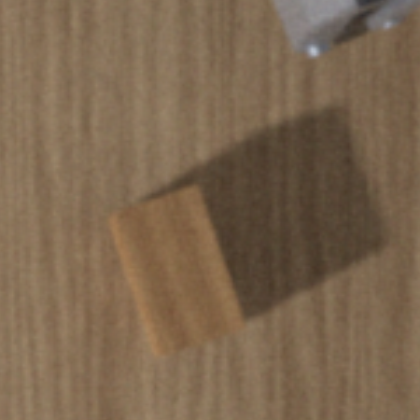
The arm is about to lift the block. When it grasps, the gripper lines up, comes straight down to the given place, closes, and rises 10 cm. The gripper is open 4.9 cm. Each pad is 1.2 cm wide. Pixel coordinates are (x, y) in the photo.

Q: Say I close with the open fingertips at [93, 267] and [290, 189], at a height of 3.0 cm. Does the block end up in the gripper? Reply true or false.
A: false
